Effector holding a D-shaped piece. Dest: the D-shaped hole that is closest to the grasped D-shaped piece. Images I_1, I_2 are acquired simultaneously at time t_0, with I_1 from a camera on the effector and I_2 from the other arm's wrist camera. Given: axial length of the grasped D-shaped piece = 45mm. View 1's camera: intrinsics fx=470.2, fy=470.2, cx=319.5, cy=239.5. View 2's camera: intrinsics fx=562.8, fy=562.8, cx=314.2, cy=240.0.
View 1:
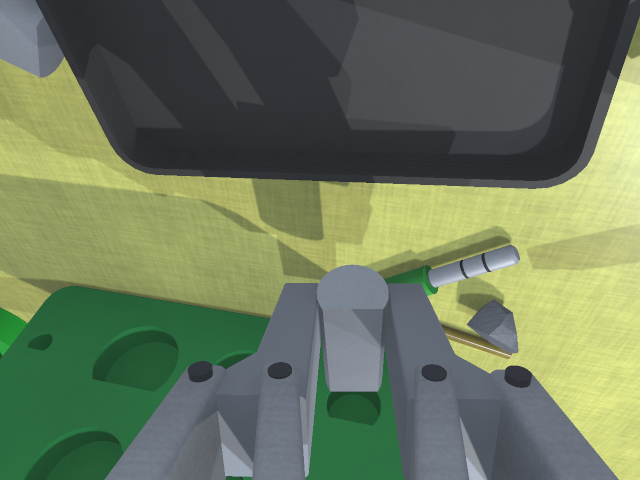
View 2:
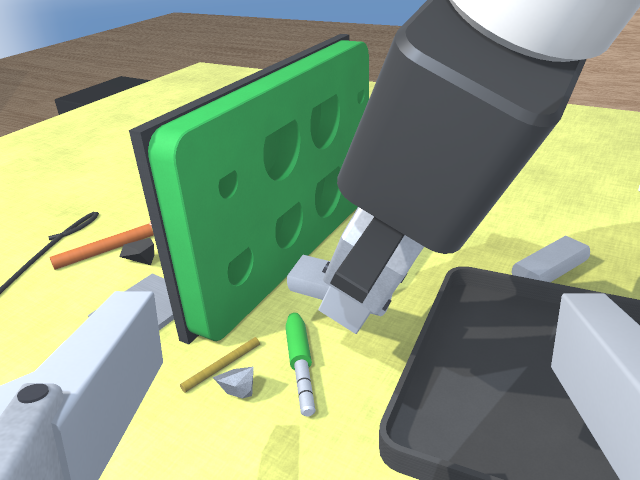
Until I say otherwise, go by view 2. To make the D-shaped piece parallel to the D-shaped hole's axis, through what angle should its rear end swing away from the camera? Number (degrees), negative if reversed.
0
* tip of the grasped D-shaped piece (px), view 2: x=297, y=272
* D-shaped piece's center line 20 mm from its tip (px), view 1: x=353, y=343
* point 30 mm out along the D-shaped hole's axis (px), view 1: x=355, y=364
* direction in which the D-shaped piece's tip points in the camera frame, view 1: [0.06, 0.68, 0.73]

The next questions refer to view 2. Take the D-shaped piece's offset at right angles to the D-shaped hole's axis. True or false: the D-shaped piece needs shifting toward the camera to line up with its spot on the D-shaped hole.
False

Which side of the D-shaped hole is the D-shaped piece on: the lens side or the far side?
the lens side
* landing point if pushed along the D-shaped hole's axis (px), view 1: x=352, y=420
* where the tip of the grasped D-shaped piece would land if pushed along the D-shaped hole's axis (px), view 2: x=238, y=255
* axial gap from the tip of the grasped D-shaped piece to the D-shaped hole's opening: 0.0346 m
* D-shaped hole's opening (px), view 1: x=353, y=404
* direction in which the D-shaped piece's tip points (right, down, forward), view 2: [-0.87, -0.20, 0.45]
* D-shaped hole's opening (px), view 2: x=240, y=265
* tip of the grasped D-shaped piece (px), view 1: x=353, y=376

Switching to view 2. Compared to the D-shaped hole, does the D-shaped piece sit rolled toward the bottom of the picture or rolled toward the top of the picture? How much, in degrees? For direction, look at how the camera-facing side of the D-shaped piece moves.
10° down

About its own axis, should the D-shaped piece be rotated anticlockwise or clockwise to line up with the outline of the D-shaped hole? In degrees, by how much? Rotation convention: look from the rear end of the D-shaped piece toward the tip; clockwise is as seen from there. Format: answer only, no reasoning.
10° clockwise
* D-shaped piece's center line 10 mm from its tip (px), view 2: x=315, y=277
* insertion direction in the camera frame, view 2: [-0.86, -0.22, 0.45]
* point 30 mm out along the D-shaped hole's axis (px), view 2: x=290, y=280

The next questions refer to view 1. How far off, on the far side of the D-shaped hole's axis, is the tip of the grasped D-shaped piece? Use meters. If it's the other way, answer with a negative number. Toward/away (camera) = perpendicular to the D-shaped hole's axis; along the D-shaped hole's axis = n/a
-0.0066

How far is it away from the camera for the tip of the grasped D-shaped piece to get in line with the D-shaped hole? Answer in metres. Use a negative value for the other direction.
0.0066
